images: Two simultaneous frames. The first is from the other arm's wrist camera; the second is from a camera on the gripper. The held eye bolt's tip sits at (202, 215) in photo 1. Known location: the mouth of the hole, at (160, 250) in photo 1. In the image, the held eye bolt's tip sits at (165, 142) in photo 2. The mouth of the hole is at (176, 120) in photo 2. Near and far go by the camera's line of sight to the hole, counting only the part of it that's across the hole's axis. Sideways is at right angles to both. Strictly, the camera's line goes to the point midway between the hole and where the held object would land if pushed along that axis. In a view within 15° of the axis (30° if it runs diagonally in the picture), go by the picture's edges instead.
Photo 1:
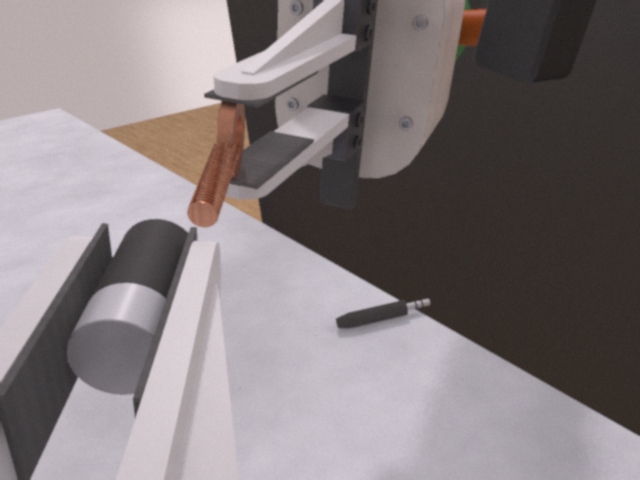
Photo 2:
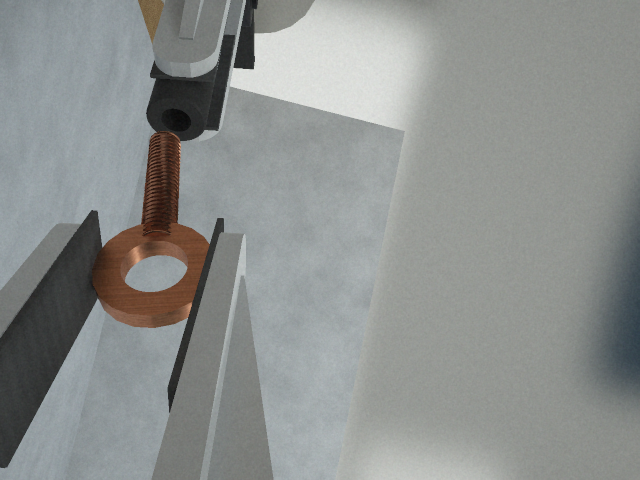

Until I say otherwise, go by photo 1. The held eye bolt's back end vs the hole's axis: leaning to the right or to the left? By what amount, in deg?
Right, 1°

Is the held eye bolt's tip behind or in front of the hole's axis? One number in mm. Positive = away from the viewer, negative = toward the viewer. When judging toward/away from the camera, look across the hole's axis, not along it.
-2.3

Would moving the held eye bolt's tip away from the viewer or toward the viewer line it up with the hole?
Away

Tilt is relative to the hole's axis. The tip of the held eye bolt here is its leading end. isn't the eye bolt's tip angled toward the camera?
no

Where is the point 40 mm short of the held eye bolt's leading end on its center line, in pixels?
(236, 121)

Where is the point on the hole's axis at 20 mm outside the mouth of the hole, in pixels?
(180, 199)

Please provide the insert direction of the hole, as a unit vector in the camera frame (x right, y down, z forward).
[0.03, 0.49, -0.87]

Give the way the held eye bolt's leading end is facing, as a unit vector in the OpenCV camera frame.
[-0.05, 0.60, -0.79]

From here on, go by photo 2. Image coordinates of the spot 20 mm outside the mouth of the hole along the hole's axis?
(158, 190)

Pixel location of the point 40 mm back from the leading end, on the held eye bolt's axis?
(153, 316)

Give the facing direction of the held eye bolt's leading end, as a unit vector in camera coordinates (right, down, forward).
[-0.12, -0.75, 0.65]

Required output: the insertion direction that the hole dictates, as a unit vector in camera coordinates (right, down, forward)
[0.02, -0.79, 0.61]

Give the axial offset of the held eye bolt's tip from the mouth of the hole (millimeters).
12.3 mm

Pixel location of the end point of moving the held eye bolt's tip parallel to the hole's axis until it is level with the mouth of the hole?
(176, 100)

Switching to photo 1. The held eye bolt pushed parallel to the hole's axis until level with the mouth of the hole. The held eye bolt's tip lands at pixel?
(191, 248)

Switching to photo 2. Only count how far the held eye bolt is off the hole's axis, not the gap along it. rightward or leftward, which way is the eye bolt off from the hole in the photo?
leftward

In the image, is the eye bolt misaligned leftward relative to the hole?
Yes
